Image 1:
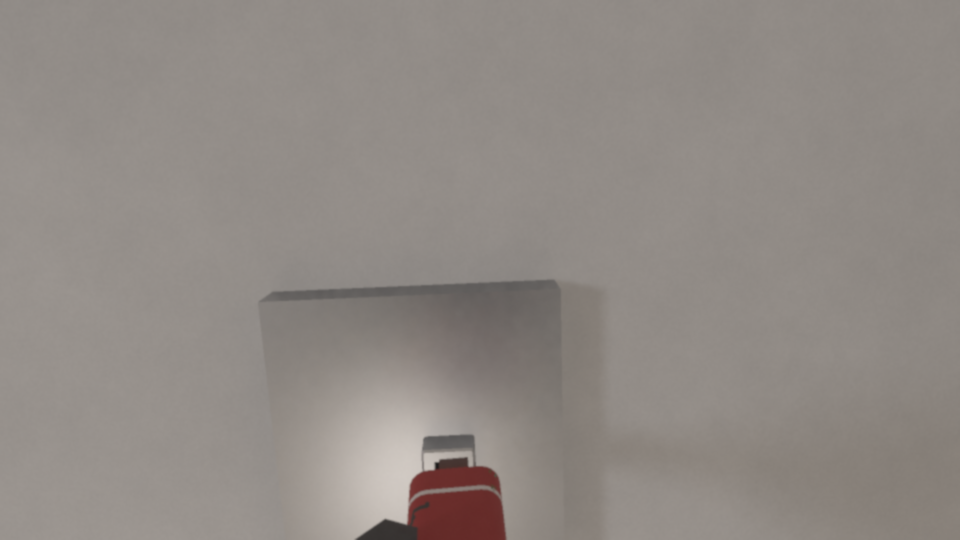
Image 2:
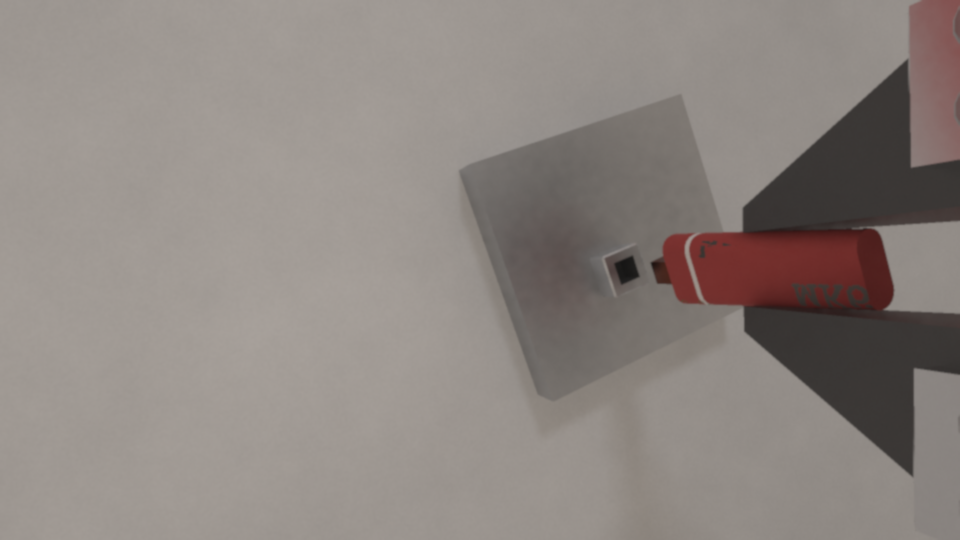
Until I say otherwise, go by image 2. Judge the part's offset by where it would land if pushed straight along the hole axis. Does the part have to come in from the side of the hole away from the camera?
Yes
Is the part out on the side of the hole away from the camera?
Yes
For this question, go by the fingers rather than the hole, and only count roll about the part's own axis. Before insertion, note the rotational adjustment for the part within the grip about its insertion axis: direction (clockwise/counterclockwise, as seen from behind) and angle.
Clockwise, 21.2°
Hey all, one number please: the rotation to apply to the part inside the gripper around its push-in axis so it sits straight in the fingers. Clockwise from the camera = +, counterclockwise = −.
21.2°
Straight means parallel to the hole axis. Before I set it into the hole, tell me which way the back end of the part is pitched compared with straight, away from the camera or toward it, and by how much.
Away from the camera by 4.2°
